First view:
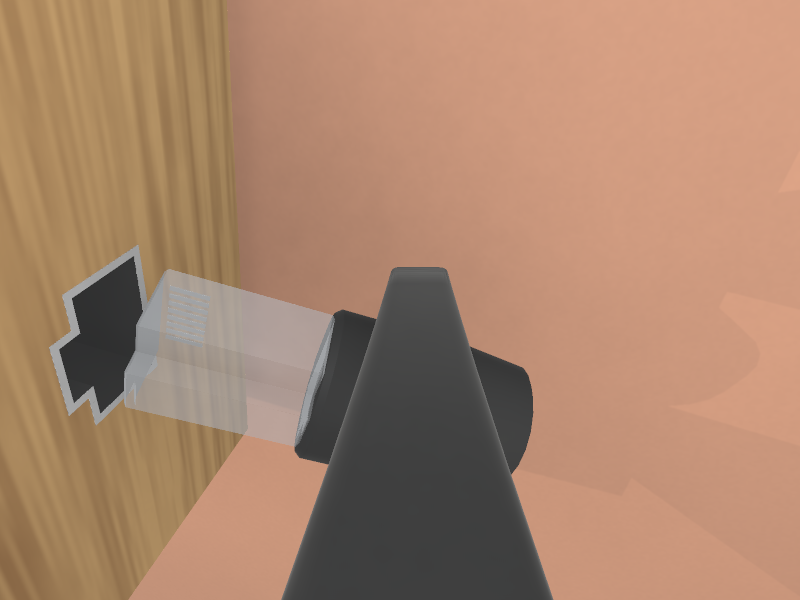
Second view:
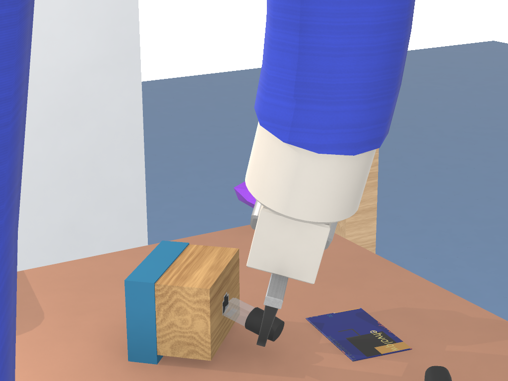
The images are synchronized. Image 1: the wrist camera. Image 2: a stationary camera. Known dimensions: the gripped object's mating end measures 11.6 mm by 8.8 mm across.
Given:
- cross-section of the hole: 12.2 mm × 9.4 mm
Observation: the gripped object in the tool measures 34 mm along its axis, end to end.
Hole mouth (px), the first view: x=116, y=335
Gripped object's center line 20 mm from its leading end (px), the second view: x=258, y=321
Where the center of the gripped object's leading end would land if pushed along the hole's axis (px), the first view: x=124, y=332
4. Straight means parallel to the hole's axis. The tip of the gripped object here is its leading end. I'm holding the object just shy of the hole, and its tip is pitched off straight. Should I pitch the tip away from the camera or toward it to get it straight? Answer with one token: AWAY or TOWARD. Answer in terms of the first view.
AWAY
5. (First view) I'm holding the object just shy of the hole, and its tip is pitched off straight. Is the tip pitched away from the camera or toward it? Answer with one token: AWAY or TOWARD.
TOWARD
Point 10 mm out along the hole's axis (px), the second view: x=241, y=305
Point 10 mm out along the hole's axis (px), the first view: x=221, y=365
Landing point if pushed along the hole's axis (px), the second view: x=225, y=306
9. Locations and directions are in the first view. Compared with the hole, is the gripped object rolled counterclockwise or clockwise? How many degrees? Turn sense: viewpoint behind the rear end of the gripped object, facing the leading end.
10 degrees counterclockwise
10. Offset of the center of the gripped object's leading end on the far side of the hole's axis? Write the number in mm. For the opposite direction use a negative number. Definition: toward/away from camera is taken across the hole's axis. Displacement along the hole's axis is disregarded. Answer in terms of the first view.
0.9
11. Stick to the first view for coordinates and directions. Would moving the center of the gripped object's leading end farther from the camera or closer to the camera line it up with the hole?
Closer
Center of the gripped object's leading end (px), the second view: x=229, y=306
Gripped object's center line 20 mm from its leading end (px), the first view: x=366, y=394
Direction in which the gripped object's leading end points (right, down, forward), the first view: [-0.94, -0.28, -0.19]
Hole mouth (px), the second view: x=225, y=304
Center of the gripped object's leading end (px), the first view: x=148, y=338
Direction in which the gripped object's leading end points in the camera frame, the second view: [-0.85, -0.39, 0.35]
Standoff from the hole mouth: 2.4 mm
